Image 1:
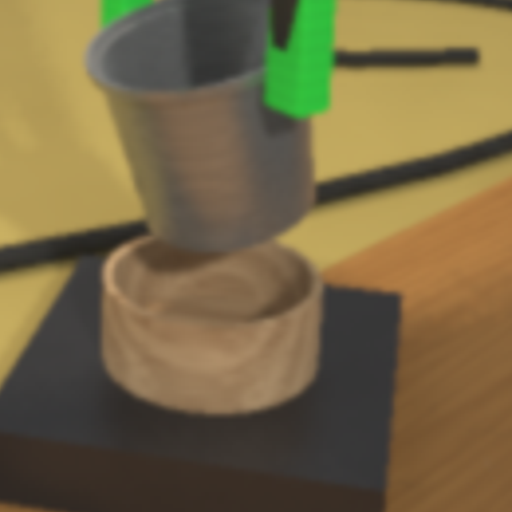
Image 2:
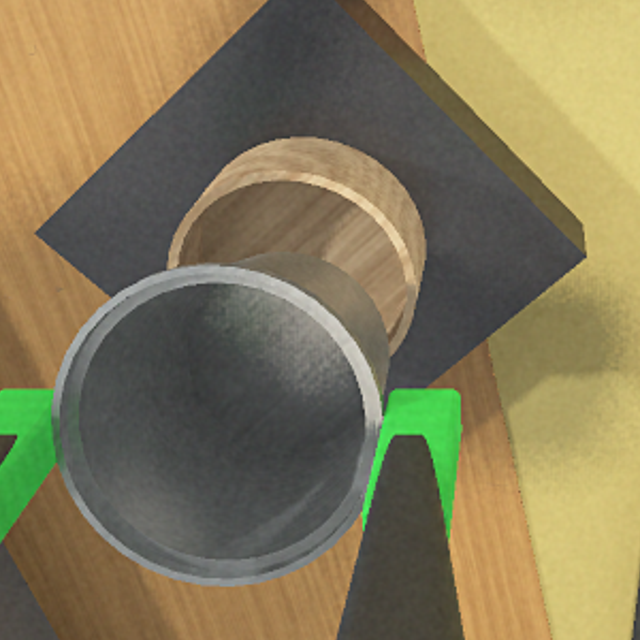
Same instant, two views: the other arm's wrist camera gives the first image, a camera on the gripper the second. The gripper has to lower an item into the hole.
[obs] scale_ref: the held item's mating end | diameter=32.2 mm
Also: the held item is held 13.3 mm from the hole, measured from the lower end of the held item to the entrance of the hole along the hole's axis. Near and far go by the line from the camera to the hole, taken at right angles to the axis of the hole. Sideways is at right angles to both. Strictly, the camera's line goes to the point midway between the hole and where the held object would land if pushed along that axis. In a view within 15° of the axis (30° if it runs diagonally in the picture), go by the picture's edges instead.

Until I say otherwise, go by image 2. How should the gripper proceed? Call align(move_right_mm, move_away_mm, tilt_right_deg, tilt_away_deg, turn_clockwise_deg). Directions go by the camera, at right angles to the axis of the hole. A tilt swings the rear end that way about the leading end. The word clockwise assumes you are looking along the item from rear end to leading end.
align(-3.5, -3.7, 7, 13, 0)
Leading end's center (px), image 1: [230, 201]
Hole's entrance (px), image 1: [212, 275]
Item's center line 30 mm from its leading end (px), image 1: [202, 60]
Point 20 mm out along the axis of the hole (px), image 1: [215, 176]
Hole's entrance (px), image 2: [292, 287]
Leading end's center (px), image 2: [286, 353]
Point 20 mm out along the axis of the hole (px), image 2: [263, 347]
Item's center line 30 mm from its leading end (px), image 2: [229, 416]
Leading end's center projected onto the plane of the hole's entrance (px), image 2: [303, 313]
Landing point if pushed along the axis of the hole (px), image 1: [227, 265]
